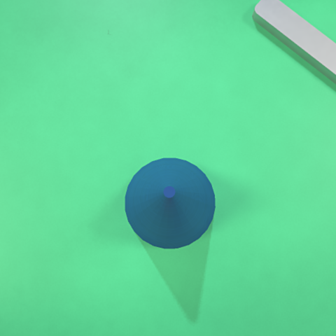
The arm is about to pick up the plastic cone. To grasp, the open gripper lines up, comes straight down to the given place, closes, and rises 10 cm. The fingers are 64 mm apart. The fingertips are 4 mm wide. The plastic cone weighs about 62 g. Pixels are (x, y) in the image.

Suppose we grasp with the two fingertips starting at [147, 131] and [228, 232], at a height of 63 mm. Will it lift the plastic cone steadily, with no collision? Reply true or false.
false
